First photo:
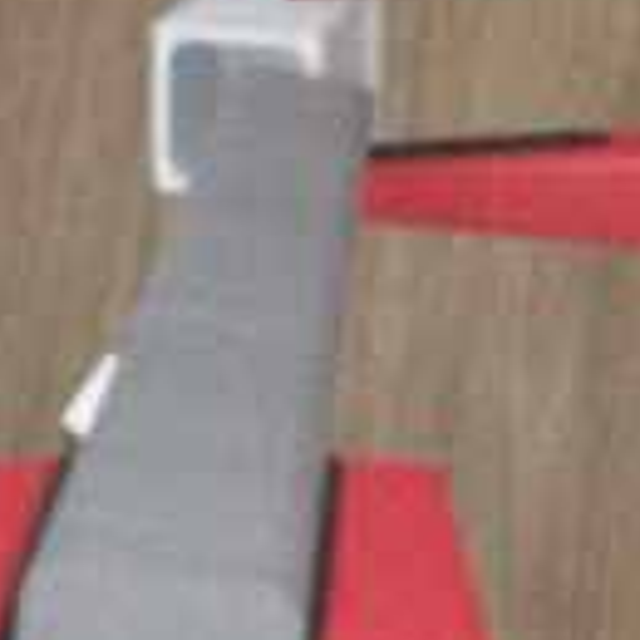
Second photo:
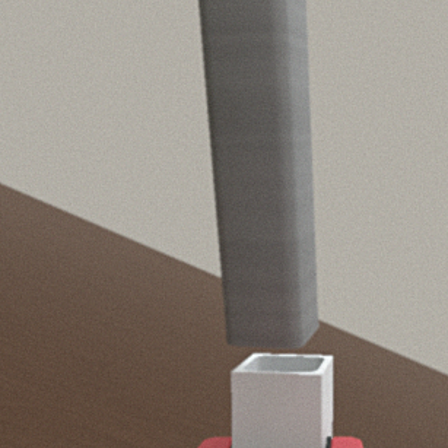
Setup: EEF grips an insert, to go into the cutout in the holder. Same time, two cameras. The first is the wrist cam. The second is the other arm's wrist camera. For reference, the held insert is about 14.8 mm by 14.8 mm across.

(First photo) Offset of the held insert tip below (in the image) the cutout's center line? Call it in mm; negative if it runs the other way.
+0.7
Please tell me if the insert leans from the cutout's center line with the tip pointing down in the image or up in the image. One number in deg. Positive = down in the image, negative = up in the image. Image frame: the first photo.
-1
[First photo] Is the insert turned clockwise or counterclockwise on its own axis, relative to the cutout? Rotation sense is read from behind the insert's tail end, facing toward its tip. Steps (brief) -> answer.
Across its tip, its midline runs from [220, 133] to [369, 154]
Matched to the cutout, that would run from [220, 142] to [369, 145]
So it's rolled about 7° clockwise
=> Clockwise
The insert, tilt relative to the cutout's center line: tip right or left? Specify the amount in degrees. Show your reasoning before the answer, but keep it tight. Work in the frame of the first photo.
Tip at [295, 144]
50 mm back along its center line: [242, 349]
If it were straight, that would be at [129, 332]
The difference has a component of 109.6 px right
At about 12.95 px/mm, that's 109.6 / 12.95 = 8.5 mm
Its tail end leans asin(8.5 / 50) = 10° that way, so its tip points left
=> Left, 10 degrees
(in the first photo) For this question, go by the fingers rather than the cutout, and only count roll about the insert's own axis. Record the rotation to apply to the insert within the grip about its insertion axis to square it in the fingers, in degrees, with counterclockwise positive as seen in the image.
+9°
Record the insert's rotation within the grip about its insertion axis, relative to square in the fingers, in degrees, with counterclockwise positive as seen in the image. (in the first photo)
-9°
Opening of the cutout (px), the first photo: [237, 113]
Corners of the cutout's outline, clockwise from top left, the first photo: [166, 38], [308, 46], [308, 188], [168, 177]
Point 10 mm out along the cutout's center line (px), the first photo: [209, 140]
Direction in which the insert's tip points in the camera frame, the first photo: [0.02, -0.23, 0.97]
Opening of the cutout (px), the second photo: [285, 363]
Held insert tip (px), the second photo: [274, 334]
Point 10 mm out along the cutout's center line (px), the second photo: [285, 315]
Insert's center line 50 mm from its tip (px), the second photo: [257, 52]
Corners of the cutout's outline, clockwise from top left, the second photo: [239, 370], [258, 355], [326, 357], [316, 372]
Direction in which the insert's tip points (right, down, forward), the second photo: [0.02, 0.96, 0.28]
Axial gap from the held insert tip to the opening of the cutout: 7.4 mm
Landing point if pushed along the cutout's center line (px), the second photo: [274, 372]
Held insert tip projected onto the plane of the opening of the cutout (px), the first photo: [313, 123]
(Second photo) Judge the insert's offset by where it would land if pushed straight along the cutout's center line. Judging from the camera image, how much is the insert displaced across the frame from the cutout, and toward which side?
2.2 mm toward the left
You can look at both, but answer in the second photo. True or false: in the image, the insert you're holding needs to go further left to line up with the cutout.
False
